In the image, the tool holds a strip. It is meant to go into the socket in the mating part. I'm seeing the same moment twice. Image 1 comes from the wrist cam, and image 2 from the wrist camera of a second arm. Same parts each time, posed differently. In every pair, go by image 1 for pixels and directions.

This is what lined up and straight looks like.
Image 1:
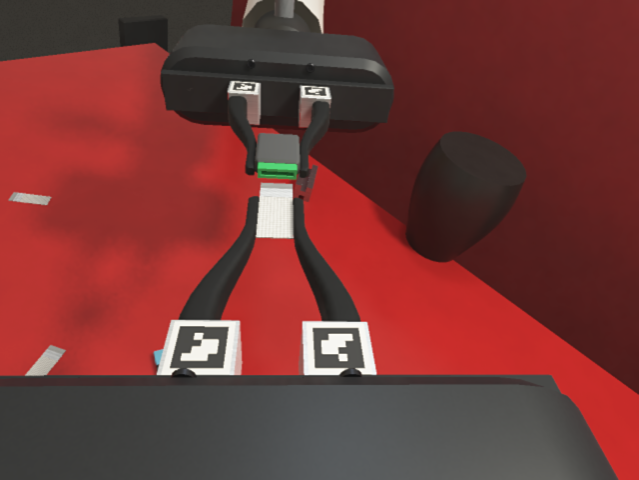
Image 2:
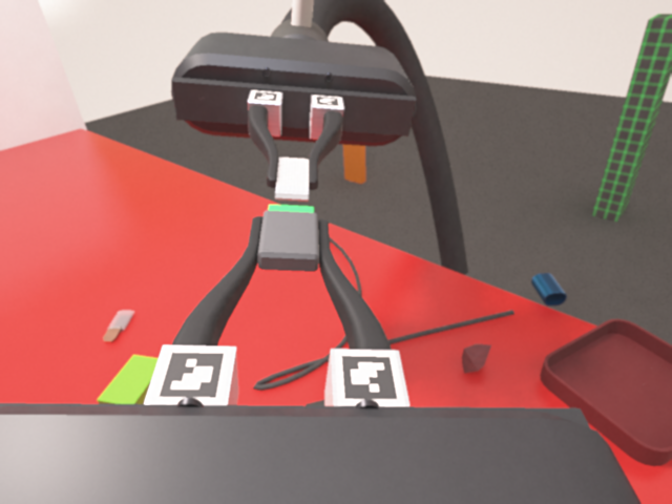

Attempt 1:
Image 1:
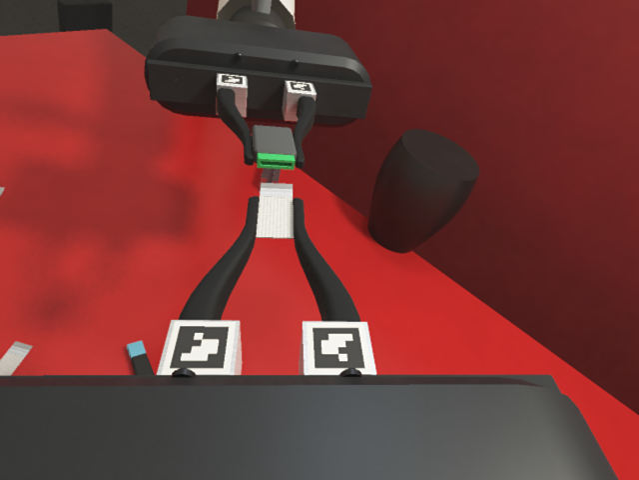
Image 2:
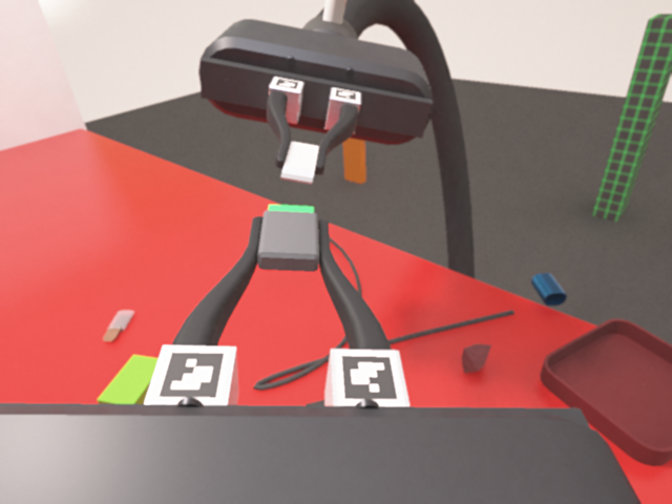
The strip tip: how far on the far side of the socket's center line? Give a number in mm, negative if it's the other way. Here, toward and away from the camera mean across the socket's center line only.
-2.3
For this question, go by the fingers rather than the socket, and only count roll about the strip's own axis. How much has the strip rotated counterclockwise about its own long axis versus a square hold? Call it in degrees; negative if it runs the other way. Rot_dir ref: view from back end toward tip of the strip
0
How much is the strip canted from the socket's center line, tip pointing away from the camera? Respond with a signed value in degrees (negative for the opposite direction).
1
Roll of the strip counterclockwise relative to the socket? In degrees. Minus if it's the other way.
4
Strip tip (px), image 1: (276, 184)
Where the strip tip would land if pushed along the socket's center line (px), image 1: (273, 160)
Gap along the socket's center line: 19.9 mm

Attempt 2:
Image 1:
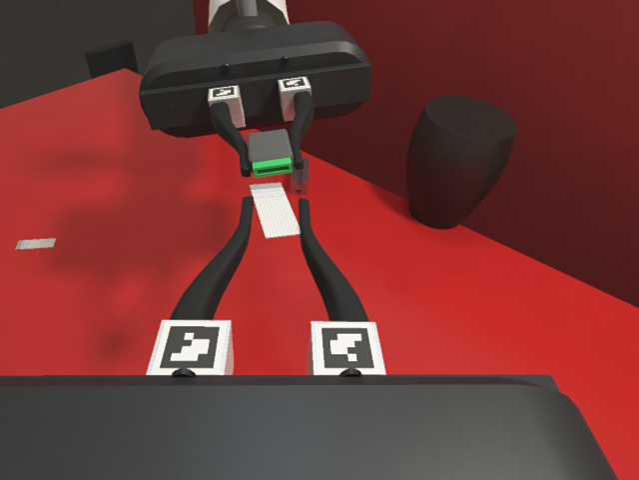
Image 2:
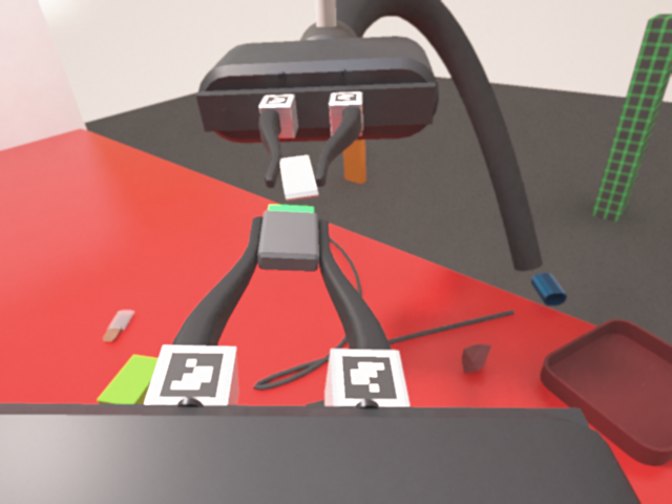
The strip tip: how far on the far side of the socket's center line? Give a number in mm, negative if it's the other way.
0.1
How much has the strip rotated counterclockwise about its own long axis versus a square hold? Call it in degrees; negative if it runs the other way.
0
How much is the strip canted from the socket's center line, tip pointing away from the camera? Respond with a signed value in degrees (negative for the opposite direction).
0
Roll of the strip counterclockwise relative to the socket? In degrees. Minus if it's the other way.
-9
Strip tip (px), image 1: (265, 184)
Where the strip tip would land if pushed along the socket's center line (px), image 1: (263, 172)
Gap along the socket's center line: 10.2 mm
